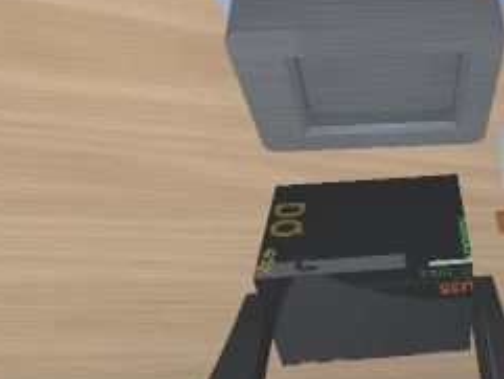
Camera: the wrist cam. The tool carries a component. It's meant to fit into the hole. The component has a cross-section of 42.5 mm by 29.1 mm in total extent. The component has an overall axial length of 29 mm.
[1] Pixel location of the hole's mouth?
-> (381, 97)
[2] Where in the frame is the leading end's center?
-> (373, 224)
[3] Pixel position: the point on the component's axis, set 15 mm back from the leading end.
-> (372, 269)
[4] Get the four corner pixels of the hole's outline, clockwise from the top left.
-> (292, 62), (463, 57), (453, 126), (309, 132)
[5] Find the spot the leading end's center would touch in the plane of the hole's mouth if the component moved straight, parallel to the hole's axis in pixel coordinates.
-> (369, 110)
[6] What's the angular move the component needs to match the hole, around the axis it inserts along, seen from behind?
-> 3 degrees clockwise
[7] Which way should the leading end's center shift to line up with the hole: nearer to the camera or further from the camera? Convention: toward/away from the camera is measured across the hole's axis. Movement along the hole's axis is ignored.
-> nearer
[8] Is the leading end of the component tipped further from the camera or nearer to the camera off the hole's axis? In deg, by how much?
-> further, 21°
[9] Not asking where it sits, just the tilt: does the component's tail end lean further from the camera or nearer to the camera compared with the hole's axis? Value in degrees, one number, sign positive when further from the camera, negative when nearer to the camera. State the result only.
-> -21
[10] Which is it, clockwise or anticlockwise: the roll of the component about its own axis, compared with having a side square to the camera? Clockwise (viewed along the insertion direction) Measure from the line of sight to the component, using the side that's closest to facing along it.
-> anticlockwise
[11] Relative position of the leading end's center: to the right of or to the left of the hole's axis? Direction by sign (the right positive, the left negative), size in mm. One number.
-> -3.4
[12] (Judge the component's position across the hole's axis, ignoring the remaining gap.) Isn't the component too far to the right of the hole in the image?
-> No
